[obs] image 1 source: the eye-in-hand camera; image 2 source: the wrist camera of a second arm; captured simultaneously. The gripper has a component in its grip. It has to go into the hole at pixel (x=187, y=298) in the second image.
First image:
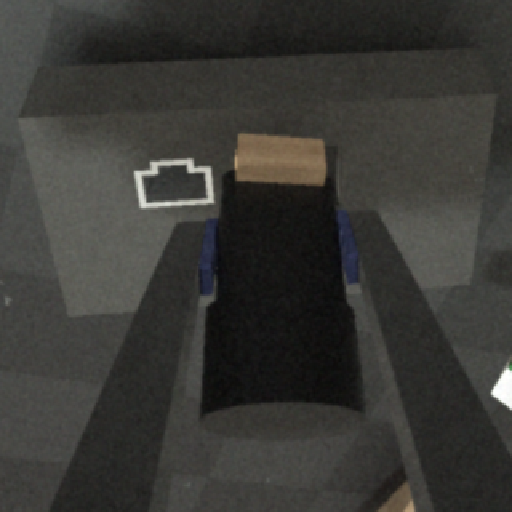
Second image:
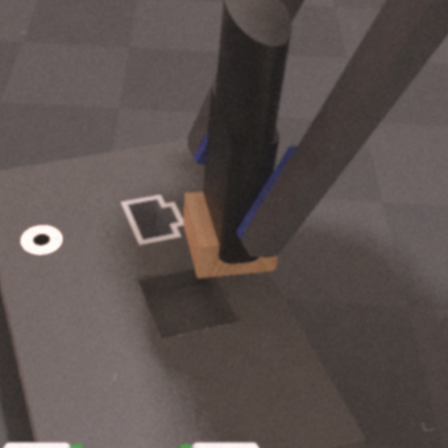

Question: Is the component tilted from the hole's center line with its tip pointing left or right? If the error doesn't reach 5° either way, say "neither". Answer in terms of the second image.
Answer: neither
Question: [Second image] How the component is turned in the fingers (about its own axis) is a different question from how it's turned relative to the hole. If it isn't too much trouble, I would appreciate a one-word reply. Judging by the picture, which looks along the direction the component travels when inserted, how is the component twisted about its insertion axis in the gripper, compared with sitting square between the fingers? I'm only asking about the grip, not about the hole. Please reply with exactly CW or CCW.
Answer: CW
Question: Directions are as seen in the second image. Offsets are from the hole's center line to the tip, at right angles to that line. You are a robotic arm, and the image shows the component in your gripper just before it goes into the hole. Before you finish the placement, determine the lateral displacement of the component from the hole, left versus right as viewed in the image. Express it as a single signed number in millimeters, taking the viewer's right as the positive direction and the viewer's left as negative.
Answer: +7 mm
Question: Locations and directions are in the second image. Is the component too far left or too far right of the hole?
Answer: right
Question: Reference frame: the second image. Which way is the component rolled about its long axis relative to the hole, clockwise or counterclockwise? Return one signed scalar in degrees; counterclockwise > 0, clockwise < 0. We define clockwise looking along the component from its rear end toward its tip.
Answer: -9
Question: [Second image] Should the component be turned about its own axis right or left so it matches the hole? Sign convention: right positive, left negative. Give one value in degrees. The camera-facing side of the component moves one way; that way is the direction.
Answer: 9
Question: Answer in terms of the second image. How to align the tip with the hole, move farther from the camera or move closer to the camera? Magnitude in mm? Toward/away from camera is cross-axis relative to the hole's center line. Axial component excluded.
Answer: Closer, 9 mm
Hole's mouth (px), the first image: (300, 179)
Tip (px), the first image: (275, 166)
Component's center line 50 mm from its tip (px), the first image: (285, 410)
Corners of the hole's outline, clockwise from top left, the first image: (258, 151), (340, 146), (339, 206), (262, 211)
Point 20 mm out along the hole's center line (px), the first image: (306, 252)
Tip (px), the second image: (227, 248)
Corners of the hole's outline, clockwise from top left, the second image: (137, 278), (210, 263), (238, 319), (161, 337)
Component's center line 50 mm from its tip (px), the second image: (255, 18)
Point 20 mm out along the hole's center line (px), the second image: (194, 226)
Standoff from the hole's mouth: 7 mm
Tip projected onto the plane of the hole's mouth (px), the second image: (223, 272)
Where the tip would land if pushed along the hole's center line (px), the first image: (274, 142)
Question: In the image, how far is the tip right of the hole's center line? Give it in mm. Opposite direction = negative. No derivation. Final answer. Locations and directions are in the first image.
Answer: -5
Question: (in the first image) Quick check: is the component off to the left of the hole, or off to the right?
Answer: It's off to the left.
